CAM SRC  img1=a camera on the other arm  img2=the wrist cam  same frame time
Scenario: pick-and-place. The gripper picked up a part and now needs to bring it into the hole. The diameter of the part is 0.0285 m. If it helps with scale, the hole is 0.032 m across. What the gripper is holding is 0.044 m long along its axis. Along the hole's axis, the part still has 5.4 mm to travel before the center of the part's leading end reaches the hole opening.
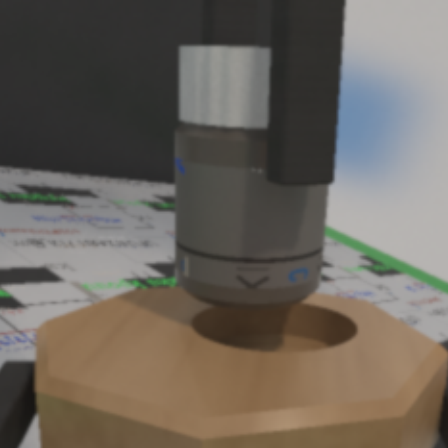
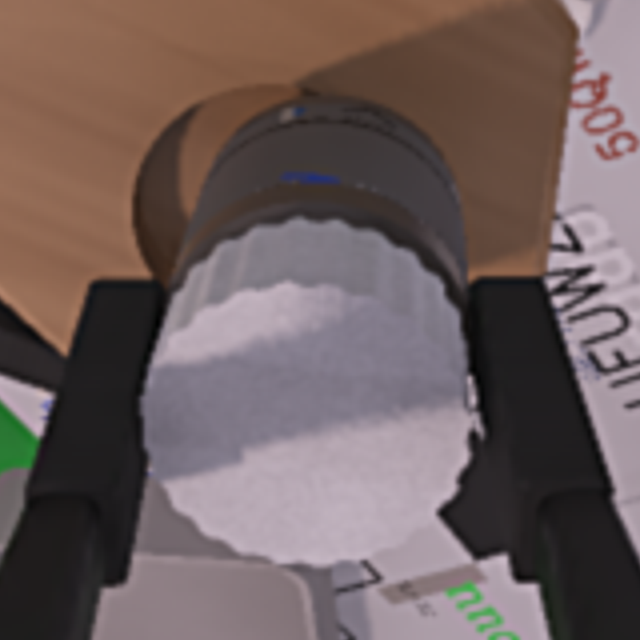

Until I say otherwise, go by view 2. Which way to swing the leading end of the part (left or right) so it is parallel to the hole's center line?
Left

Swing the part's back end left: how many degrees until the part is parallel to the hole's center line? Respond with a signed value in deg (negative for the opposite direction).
-4
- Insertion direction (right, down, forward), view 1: [-0.02, 0.95, 0.31]
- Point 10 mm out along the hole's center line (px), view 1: (275, 272)
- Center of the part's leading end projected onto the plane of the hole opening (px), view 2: (330, 191)
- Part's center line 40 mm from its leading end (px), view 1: (256, 72)
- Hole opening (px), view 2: (271, 216)
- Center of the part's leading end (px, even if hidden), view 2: (331, 211)
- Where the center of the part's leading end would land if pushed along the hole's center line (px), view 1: (246, 314)

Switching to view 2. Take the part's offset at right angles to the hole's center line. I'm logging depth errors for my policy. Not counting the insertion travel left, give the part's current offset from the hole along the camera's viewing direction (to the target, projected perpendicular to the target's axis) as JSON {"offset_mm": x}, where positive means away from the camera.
{"offset_mm": -3.3}

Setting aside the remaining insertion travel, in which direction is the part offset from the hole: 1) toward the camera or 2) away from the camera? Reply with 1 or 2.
1
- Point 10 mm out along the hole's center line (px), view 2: (268, 255)
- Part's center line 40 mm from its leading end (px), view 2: (307, 405)
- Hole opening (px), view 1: (273, 323)

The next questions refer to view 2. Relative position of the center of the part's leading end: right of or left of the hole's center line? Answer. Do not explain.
Right
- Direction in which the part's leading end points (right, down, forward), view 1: [-0.03, 0.93, 0.37]
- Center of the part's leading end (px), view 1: (247, 288)
